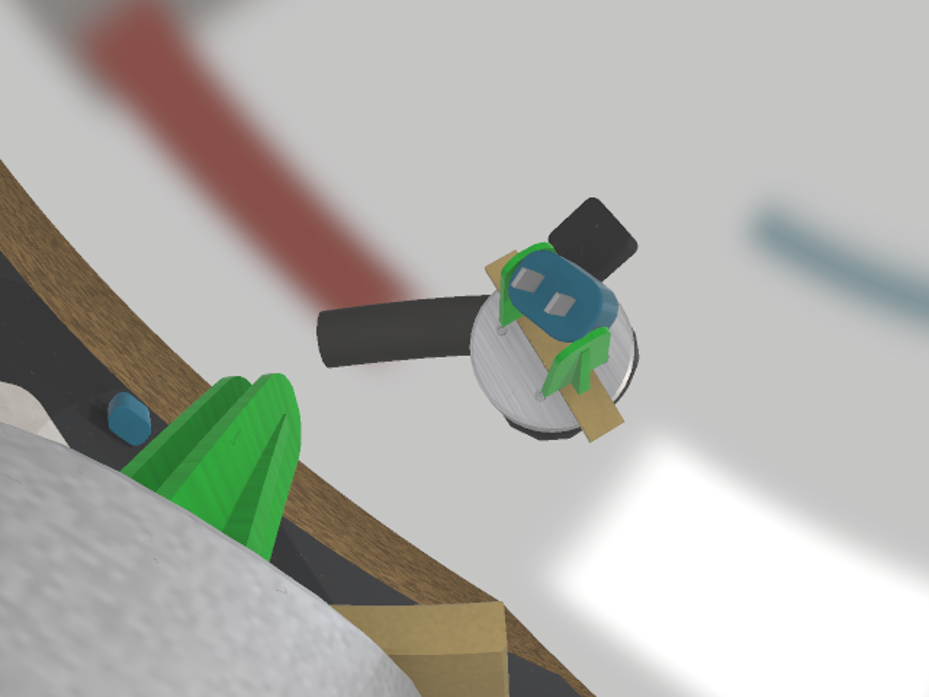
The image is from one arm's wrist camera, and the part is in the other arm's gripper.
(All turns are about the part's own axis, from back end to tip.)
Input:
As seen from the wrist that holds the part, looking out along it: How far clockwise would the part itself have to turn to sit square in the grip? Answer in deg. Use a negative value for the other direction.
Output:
-18.8
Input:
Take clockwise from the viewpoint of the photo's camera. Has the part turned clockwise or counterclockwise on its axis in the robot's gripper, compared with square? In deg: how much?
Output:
18.8° counterclockwise
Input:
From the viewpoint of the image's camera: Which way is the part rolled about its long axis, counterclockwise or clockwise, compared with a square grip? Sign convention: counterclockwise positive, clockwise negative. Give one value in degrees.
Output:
+18.8
